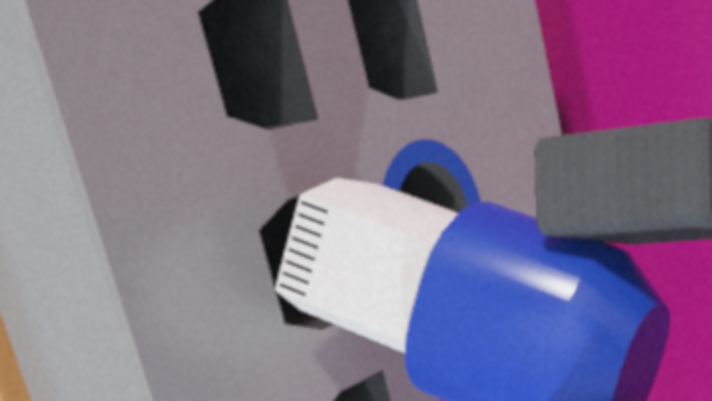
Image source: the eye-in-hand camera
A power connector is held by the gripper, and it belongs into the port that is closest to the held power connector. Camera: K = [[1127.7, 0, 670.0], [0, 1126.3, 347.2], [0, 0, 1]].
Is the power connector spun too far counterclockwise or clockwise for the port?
Clockwise
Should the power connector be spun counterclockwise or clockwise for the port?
Counterclockwise
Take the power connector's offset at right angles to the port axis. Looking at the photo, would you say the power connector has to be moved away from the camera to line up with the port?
Yes
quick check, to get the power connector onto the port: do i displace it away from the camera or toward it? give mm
away from the camera, 2 mm
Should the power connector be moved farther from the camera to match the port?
Yes
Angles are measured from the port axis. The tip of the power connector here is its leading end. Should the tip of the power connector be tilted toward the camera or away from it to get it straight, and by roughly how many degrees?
Away from the camera, 7°
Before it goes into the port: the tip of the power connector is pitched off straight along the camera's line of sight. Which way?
Toward the lens
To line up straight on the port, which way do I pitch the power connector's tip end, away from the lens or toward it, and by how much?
Away from the lens, 7°
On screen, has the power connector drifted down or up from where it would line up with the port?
Up
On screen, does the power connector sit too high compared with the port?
Yes
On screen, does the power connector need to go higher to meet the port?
No
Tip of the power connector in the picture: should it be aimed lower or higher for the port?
lower
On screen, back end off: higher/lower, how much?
Lower, 22°
